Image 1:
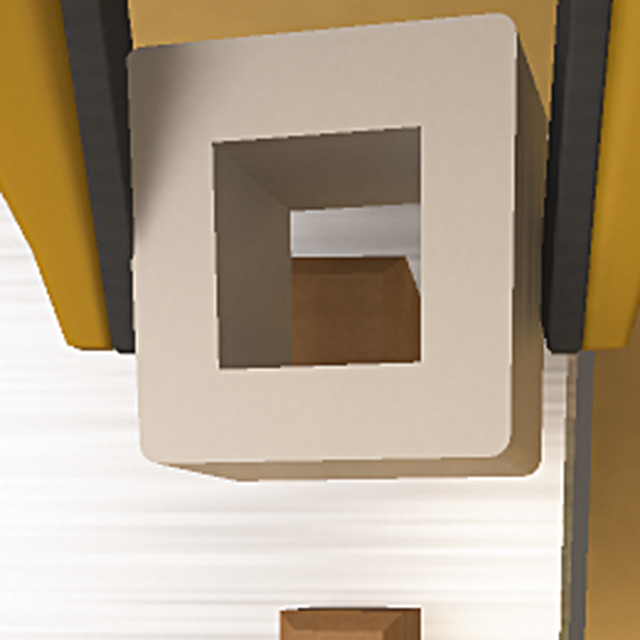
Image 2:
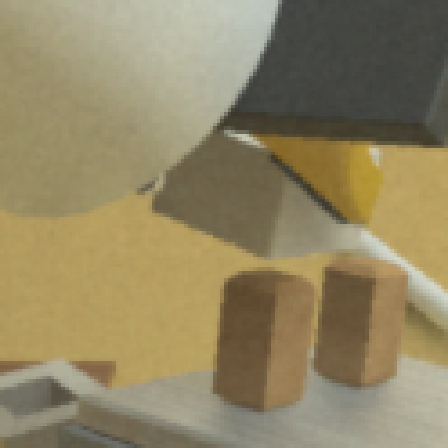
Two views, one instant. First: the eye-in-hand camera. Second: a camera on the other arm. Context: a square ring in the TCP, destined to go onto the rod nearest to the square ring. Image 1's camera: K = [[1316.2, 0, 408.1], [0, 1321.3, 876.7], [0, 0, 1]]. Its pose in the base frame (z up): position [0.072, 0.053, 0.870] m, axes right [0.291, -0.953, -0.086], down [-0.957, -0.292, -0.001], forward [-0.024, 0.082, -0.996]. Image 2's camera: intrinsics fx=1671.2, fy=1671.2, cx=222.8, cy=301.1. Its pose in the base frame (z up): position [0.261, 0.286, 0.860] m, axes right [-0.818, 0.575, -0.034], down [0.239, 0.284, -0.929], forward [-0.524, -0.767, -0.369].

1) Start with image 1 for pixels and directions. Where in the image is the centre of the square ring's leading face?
(378, 304)
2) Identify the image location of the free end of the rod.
(336, 324)
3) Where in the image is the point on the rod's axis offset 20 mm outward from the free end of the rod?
(294, 266)
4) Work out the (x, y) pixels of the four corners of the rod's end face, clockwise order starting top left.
(289, 274), (383, 273), (383, 373), (291, 374)
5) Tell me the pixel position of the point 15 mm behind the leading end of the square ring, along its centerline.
(322, 257)
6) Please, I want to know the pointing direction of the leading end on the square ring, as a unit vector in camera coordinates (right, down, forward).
[0.22, -0.21, 0.95]
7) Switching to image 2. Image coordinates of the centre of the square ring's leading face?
(255, 229)
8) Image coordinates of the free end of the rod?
(271, 274)
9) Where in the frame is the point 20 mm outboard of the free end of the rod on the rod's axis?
(285, 153)
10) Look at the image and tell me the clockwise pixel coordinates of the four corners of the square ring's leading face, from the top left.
(147, 210), (243, 201), (361, 248), (268, 261)
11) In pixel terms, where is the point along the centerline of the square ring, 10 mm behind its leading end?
(268, 170)
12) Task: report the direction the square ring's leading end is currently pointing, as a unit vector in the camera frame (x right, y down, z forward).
[-0.21, 0.94, 0.28]
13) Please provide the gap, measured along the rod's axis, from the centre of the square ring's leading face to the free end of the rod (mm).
6.7 mm
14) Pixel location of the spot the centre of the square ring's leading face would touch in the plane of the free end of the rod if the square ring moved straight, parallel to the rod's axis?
(250, 269)
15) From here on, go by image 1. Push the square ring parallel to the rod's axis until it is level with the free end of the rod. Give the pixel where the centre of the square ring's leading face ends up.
(387, 321)
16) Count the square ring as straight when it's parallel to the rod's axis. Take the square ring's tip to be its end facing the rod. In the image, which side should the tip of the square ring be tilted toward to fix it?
Left
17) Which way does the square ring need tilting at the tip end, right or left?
Left
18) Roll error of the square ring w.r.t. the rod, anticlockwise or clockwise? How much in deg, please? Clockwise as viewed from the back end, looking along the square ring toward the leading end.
0°
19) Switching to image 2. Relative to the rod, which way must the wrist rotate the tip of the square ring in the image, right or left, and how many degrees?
Right, 6 degrees
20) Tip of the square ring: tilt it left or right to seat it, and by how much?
Right by 6°
